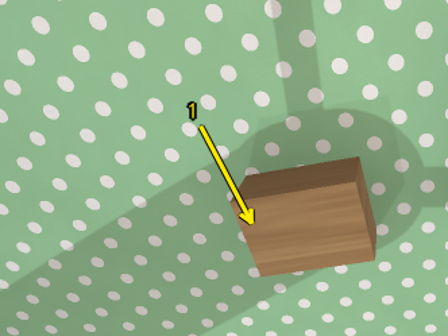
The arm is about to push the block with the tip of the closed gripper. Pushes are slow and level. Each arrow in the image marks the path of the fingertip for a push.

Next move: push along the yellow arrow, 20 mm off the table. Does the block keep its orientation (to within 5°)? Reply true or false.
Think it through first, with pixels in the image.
The push goes from [201, 127] to [251, 222].
In the image, it goes mostly down.
The center of mass is at [309, 217]. Projected to the push's height, it's at [307, 224].
The push's line passes left of the center of mass.
Pushing down, left of the center of mass, turns it counterclockwise.
Answer: false
